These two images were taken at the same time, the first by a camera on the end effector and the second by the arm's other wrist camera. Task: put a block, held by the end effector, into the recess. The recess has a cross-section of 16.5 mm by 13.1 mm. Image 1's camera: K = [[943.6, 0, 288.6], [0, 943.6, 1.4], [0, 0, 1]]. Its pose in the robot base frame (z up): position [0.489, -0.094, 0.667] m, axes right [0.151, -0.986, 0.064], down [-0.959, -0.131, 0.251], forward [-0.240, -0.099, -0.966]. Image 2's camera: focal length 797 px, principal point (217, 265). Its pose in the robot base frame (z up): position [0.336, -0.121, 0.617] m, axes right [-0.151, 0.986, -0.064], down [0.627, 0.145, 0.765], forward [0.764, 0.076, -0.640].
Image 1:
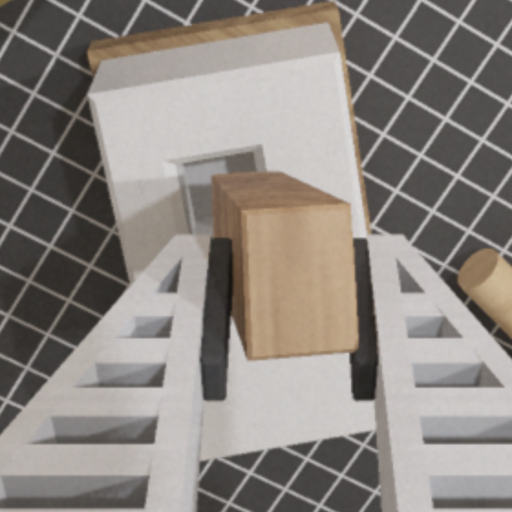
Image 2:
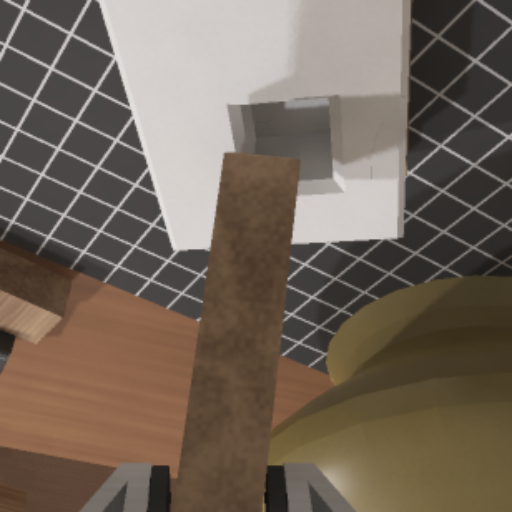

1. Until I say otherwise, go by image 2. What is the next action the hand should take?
Swing the block's tail end 5 degrees to the right and 21 degrees nearer to the camera, pivoting on its tip. Roll it 8 degrees anticlockwise, as seen from its tail end. Move the block 4.0 mm to the right. Then guide it straight in.

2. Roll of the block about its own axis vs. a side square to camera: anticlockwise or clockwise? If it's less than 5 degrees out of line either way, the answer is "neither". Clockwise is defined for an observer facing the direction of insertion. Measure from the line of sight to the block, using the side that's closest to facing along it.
neither

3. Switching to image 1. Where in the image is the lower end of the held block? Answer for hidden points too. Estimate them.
(247, 217)

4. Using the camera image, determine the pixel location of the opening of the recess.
(222, 207)

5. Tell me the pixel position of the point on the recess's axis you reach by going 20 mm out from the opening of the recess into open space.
(222, 270)

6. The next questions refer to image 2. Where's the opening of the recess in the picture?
(288, 150)

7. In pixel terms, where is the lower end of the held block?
(262, 175)

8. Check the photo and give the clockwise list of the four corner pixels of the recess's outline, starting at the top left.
(239, 112), (328, 105), (333, 185), (253, 191)

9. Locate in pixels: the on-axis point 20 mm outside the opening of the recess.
(287, 247)

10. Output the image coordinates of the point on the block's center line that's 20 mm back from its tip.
(246, 300)

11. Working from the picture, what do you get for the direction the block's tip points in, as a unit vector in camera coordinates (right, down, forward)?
[0.13, -0.94, 0.31]

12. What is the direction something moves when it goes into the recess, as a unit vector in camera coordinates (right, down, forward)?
[0.06, -0.77, 0.64]

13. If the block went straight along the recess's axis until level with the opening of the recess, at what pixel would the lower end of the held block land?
(263, 152)

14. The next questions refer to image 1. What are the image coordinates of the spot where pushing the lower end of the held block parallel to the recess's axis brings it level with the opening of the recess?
(246, 203)
